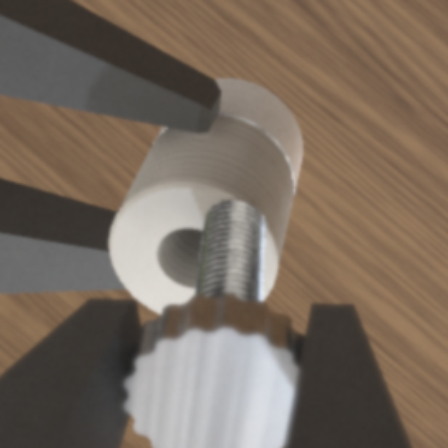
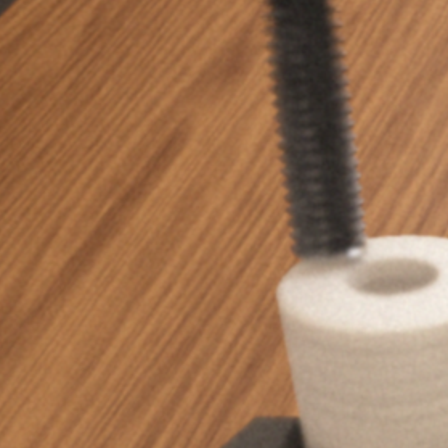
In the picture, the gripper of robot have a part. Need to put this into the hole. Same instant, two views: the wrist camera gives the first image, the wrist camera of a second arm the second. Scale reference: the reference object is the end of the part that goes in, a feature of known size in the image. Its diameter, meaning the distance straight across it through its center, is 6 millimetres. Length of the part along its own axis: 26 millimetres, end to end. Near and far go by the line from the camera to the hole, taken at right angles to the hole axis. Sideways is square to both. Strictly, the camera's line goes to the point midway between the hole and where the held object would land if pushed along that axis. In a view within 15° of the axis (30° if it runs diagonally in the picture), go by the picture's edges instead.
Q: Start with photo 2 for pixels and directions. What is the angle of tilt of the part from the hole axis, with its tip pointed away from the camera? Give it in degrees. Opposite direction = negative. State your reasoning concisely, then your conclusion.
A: Tip at [330, 251]
10 mm back along its center line: [314, 118]
If it were straight, that would be at [310, 121]
The difference has a component of 3.9 px away from the camera
At about 3.55 px/mm, that's 3.9 / 3.55 = 1.1 mm
Its back end leans asin(1.1 / 10) = 6° that way, so its tip points towards the camera
=> -6
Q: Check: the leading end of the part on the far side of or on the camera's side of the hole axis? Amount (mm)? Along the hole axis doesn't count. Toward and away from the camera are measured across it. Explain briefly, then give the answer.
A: Photo 2: tip at [330, 251], hole at [392, 275]
Photo 1: tip at [234, 223], hole at [193, 259]
Let g be the gap along the axis, d the offset away from photo 2's camera, and s the offset to the right in photo 2
s ≈ -4.4 mm
In photo 2 it looks 2.2 mm out along the axis: 0.92 g + 0.39 d + 0.01 s = 2.2
In photo 1 it looks 2.6 mm across the axis (right is positive): 0.91 d + 0.41 s = 2.6
Solving: g = 0.4 mm, d = 4.8 mm
=> Far side, 4.8 mm
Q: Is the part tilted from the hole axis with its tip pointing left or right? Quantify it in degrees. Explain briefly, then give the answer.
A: Tip at [330, 251]
10 mm back along its center line: [314, 118]
If it were straight, that would be at [310, 121]
The difference has a component of 3.6 px right
At about 14.08 px/mm, that's 3.6 / 14.08 = 0.3 mm
Its back end leans asin(0.3 / 10) = 2° that way, so its tip points left
=> Left, 2 deg
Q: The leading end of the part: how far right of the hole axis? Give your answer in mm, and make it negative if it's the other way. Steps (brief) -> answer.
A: Tip at [330, 251], hole at [392, 275]
Gap along the axis ≈ 0.5 mm
Pushed straight in, it lands at [331, 257]
Its miss has a component of 57.9 px left
Scale that way ≈ 13.26 px/mm
Offset = 57.9 / 13.26 = 4.4 mm
=> -4.4
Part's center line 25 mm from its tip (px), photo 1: [221, 390]
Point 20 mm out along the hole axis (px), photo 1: [148, 384]
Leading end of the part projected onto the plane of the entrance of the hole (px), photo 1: [235, 221]
